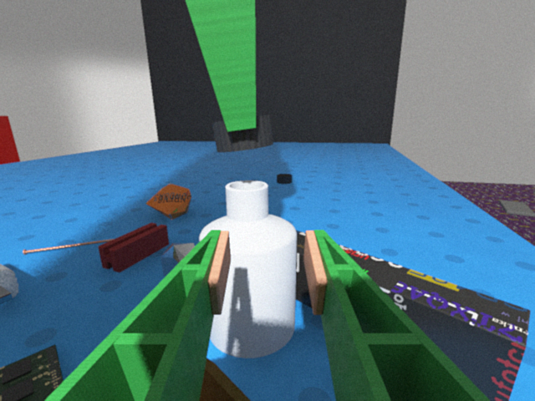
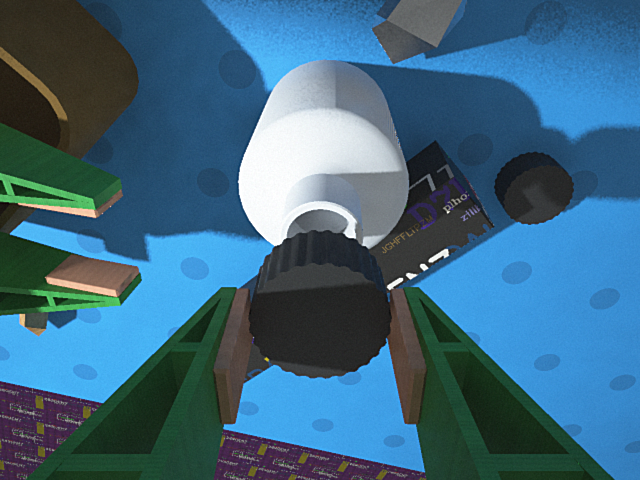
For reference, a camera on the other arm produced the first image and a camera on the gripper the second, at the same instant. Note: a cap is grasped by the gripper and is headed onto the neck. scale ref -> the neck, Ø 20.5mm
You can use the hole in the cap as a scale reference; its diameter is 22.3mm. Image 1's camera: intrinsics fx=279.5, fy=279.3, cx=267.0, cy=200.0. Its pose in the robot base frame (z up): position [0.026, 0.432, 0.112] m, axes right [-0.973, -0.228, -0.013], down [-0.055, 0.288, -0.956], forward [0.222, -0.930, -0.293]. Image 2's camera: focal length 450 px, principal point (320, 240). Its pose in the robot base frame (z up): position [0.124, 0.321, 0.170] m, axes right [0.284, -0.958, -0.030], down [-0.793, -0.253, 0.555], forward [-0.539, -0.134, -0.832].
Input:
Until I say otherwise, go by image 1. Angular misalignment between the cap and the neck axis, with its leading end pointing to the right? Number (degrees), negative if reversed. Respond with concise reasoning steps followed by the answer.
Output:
Leading end at (245, 147)
10 mm back along its center line: (242, 125)
If it were straight, that would be at (244, 125)
The difference has a component of 2.6 px to the left
At about 2.21 px/mm, that's 2.6 / 2.21 = 1.2 mm
Its rear end leans asin(1.2 / 10) = 7° that way, so its leading end points to the right
So: 7

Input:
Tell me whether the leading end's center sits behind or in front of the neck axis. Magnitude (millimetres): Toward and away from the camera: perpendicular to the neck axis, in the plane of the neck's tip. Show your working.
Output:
Image 1: leading end at (245, 147), neck at (246, 185)
Image 2: leading end at (320, 286), neck at (321, 239)
Let g be the gap along the axis, d the offset away from image 1's camera, and s the offset to the right in image 1
s ≈ 0.0 mm
In image 1 it looks 17.3 mm out along the axis: 0.97 g + 0.24 d = 17.3
In image 2 it looks 0.3 mm across the axis (right is positive): 1.0 d + 0.06 s = 0.3
Solving: g = 17.8 mm, d = 0.3 mm
So: 0.3 mm behind

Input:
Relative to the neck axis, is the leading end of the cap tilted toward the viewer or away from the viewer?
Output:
Toward
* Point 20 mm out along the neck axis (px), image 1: (245, 143)
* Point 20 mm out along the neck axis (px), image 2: (318, 293)
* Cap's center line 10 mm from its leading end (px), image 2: (320, 315)
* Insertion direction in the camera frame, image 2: [0.03, -0.55, 0.83]
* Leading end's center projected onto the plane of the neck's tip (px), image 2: (322, 239)
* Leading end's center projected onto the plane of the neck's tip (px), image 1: (246, 184)
